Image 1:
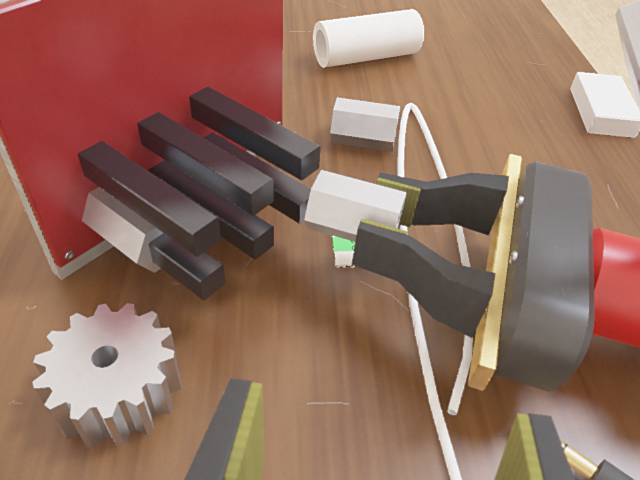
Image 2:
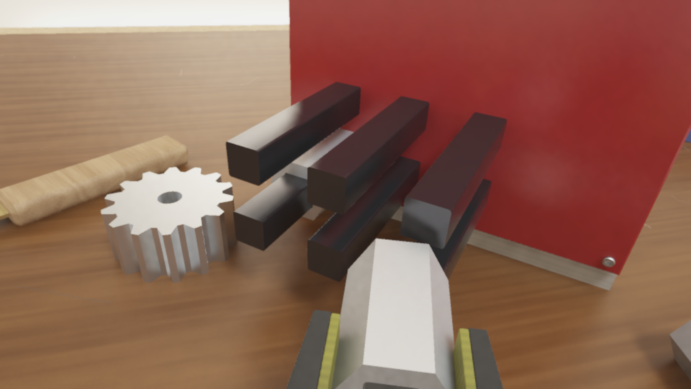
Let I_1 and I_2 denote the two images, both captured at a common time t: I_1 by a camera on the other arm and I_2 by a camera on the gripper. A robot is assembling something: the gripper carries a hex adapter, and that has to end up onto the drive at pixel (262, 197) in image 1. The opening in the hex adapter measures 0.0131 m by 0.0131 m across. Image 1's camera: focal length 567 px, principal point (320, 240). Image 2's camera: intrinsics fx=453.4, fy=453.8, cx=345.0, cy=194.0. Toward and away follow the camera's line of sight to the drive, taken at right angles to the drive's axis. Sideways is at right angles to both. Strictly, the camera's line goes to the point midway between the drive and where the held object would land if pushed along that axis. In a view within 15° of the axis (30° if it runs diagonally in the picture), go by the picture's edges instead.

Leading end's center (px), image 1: (313, 199)
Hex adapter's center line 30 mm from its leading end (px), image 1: (378, 217)
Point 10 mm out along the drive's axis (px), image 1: (281, 208)
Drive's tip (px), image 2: (325, 191)
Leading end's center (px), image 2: (397, 274)
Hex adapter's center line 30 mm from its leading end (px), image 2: (394, 367)
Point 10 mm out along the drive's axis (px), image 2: (307, 207)
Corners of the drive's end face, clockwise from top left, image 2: (307, 166), (346, 178), (344, 215), (307, 202)
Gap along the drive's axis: 5.6 mm
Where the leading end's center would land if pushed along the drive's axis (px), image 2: (405, 262)
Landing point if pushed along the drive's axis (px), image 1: (304, 194)
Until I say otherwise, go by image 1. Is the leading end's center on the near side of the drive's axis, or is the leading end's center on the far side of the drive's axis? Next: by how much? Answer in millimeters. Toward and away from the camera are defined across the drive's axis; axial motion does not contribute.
Far side, 28.9 mm
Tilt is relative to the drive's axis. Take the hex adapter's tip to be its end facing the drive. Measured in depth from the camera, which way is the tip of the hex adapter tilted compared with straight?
Toward the camera
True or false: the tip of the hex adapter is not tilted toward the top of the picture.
True
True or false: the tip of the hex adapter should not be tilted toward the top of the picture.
False
